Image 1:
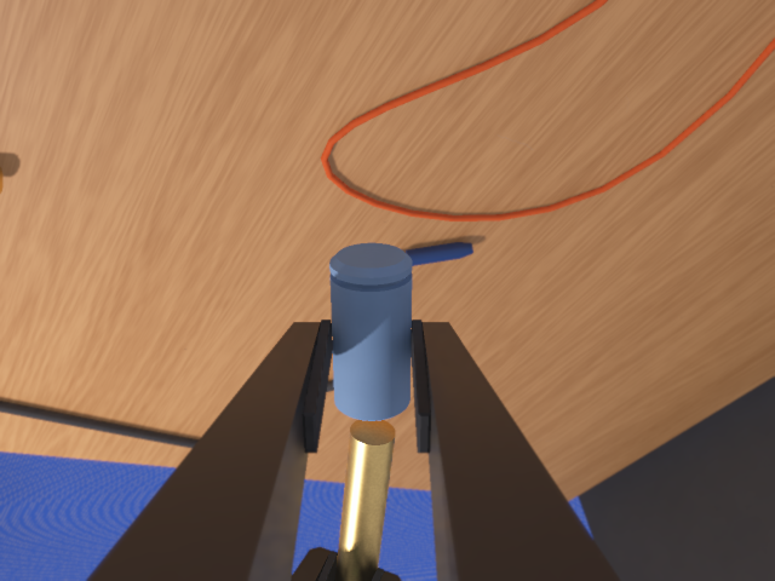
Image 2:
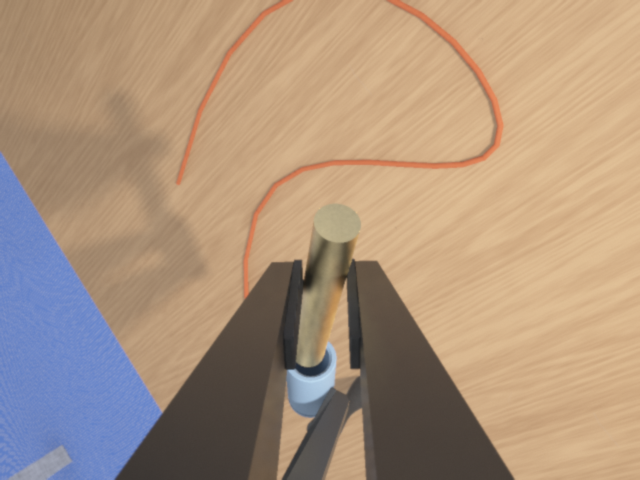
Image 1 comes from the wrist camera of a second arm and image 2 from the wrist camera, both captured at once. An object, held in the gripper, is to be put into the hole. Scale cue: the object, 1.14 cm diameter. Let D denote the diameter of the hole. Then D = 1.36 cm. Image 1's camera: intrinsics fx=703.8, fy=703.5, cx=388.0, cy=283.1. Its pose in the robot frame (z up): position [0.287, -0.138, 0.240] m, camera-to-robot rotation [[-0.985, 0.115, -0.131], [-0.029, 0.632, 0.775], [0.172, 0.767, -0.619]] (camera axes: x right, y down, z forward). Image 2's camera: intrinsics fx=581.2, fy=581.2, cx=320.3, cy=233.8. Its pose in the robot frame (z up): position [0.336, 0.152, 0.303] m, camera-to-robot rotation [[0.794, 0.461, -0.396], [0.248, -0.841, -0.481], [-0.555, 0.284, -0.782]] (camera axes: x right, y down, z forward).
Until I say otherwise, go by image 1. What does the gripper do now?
Swing the object's rear end 6° to the right, pivoting on its leading end. Move the object 1.7 mm further from the camera. Then push it straight in.
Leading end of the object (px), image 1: (372, 431)
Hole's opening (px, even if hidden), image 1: (372, 399)
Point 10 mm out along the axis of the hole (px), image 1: (372, 433)
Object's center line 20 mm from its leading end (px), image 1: (365, 494)
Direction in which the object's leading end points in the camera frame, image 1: [0.10, -0.91, -0.41]
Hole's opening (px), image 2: (310, 357)
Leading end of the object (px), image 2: (308, 351)
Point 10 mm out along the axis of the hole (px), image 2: (310, 344)
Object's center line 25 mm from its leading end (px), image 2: (315, 319)
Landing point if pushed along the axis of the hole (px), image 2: (308, 361)
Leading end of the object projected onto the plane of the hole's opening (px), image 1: (372, 403)
